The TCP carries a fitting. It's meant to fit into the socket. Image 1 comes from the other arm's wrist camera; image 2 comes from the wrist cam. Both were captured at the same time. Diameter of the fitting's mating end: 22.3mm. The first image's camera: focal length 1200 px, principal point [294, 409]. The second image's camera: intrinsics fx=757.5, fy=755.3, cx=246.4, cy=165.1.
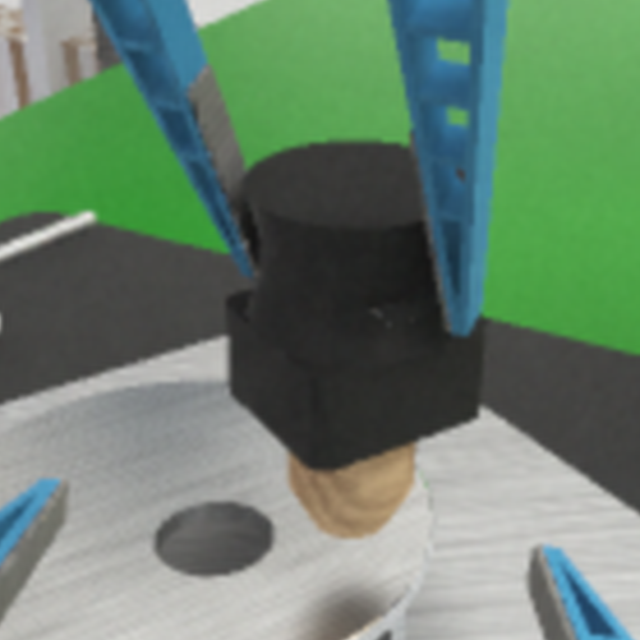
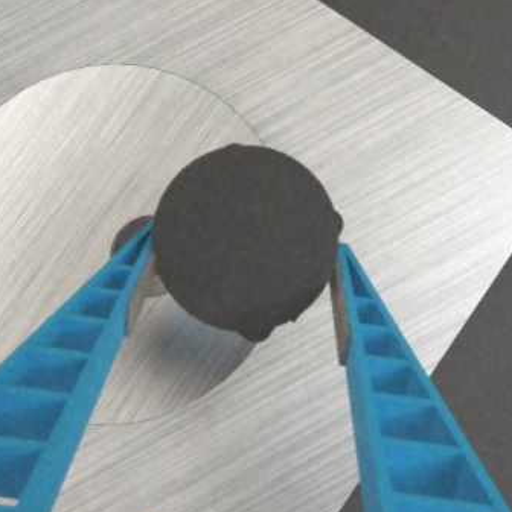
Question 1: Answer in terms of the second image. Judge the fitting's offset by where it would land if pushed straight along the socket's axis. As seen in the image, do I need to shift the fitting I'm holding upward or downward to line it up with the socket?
downward

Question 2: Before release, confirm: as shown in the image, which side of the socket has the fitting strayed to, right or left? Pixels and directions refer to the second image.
Right

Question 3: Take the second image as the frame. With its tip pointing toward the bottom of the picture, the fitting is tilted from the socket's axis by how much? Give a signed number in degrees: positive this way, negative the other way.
0

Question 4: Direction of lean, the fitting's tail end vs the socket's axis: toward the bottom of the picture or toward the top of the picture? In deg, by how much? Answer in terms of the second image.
0°

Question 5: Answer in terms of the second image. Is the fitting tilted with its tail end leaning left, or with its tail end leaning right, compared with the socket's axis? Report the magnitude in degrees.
right, 2°
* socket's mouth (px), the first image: [214, 537]
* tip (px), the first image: [350, 514]
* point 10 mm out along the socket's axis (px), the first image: [210, 495]
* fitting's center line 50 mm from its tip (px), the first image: [354, 263]
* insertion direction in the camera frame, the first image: [0.04, 0.85, 0.53]
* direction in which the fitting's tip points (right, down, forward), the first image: [0.01, 0.84, 0.54]
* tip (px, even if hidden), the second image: [245, 246]
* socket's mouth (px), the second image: [150, 255]
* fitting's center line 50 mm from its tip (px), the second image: [245, 239]
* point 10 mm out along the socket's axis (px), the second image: [144, 255]
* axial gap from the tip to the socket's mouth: 11 mm
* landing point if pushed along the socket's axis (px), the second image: [246, 247]
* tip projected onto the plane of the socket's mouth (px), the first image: [350, 562]

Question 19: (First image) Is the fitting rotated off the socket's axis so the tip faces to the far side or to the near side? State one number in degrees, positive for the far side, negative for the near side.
1
